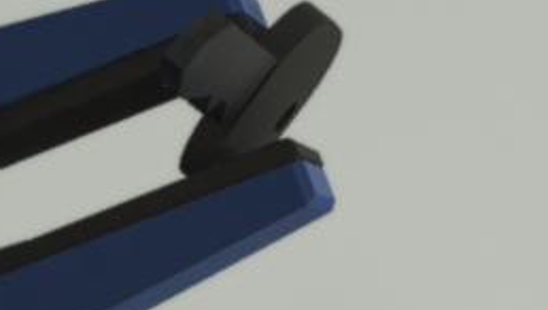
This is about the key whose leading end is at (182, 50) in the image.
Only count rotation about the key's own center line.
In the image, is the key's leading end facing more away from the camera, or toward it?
toward
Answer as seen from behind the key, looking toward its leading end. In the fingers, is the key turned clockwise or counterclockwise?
clockwise
